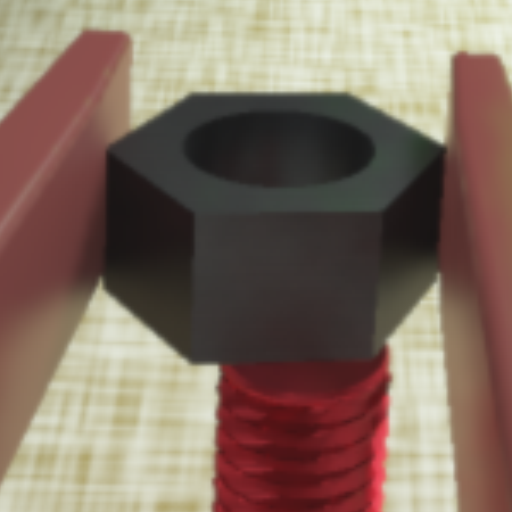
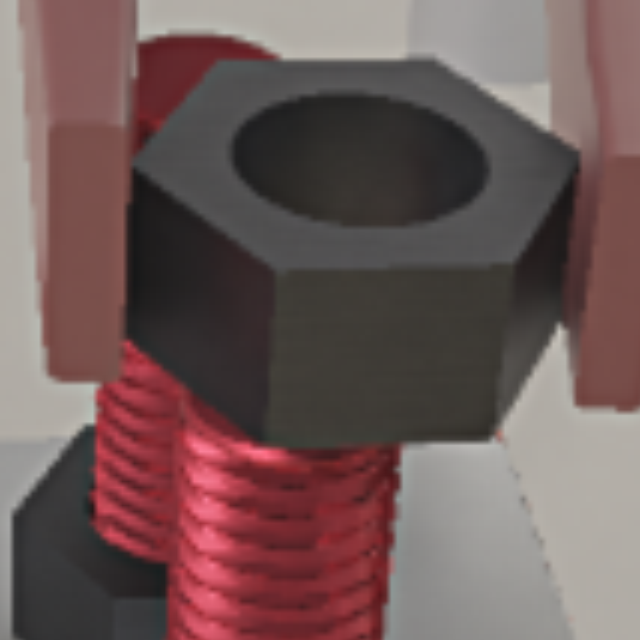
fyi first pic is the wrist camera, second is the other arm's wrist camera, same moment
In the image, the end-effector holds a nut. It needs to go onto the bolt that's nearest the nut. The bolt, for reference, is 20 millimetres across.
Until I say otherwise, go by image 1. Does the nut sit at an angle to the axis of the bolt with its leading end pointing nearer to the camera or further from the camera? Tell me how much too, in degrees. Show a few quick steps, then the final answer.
If it were straight, the nut would be seen about 60° from end-on
It's seen about 62° from end-on
Its rear end leans 62 - 60 = 2° further from the camera, so its leading end points nearer to the camera
So: Nearer, 2 degrees
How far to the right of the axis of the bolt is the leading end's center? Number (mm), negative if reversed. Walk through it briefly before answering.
Leading end at [273, 287], bolt at [306, 348]
Gap along the axis ≈ 6.7 mm
Pushed straight on, it lands at [270, 341]
Its miss has a component of 35.7 px to the left
Scale that way ≈ 8.97 px/mm
Offset = 35.7 / 8.97 = 4.0 mm
So: -4.0
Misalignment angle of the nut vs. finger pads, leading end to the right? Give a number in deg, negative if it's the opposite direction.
0
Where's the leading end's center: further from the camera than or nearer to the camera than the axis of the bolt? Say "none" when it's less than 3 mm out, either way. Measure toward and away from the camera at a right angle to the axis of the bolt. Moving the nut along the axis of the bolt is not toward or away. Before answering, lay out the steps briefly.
Image 1: leading end at [273, 287], bolt at [306, 348]
Image 2: leading end at [345, 335], bolt at [292, 392]
Let g be the gap along the axis, d the offset away from image 1's camera, and s the offset to the right in image 1
s ≈ -4.0 mm
In image 1 it looks 6.4 mm out along the axis: 0.85 g + 0.52 d + 0.01 s = 6.4
In image 2 it looks 5.1 mm out along the axis: 0.83 g - 0.55 d - 0.06 s = 5.1
Solving: g = 6.8 mm, d = 1.4 mm
So: none
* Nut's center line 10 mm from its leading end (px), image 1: [277, 205]
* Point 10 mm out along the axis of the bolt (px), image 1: [310, 268]
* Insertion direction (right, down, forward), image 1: [-0.08, 0.96, 0.28]
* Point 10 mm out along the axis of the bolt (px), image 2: [299, 292]
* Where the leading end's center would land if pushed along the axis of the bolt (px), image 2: [340, 402]
